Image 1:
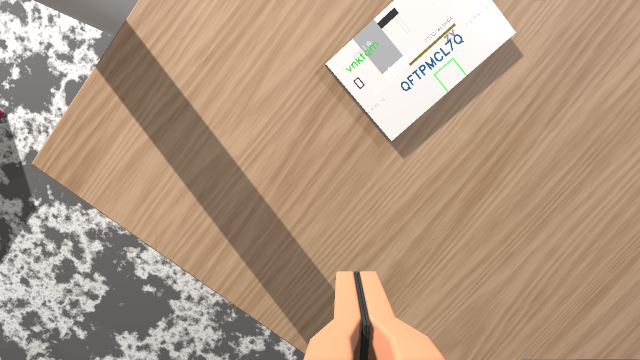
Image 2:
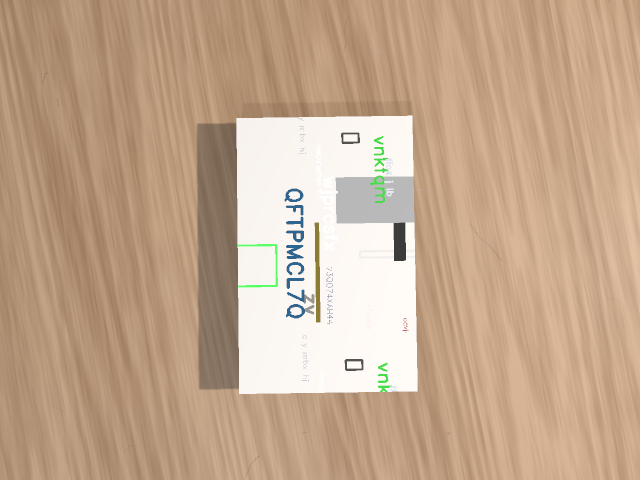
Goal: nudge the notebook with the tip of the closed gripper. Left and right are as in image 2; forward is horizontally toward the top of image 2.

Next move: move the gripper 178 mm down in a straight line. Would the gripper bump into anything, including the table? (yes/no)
yes
